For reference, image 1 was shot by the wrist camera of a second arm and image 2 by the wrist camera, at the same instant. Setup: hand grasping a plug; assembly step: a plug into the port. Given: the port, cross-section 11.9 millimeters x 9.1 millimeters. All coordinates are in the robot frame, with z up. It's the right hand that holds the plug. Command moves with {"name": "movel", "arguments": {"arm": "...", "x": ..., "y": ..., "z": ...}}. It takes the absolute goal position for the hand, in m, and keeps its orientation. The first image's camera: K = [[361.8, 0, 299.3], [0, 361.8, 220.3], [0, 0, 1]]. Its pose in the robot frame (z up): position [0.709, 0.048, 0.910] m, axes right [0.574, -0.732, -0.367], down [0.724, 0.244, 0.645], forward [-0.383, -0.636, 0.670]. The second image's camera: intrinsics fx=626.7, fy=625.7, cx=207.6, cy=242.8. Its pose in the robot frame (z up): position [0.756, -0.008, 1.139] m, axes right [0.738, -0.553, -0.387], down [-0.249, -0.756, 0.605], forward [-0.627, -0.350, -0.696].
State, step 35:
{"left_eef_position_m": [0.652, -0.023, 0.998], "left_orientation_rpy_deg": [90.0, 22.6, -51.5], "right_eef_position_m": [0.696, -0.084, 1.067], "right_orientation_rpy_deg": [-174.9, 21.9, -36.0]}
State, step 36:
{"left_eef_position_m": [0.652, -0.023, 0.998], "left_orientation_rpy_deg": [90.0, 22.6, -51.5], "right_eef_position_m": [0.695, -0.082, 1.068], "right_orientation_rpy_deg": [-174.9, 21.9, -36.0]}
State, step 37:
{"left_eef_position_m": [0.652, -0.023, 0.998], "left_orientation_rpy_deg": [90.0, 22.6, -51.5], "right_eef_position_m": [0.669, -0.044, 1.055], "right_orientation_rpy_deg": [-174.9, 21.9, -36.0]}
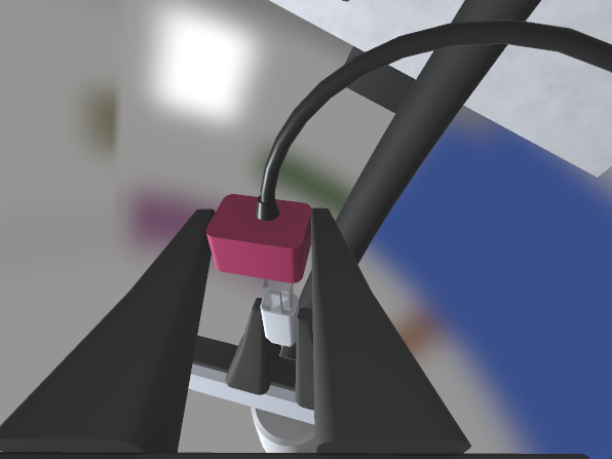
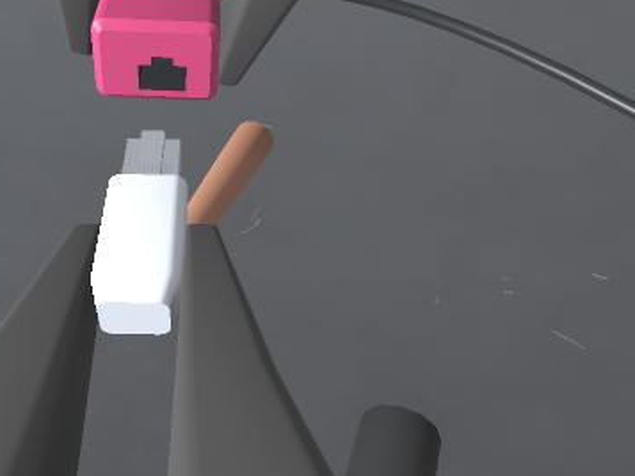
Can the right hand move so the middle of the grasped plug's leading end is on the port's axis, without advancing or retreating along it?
{"name": "movel", "arguments": {"arm": "right", "x": 0.672, "y": -0.041, "z": 1.055}}
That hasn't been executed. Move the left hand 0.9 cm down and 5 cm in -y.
{"name": "movel", "arguments": {"arm": "left", "x": 0.652, "y": -0.073, "z": 0.989}}
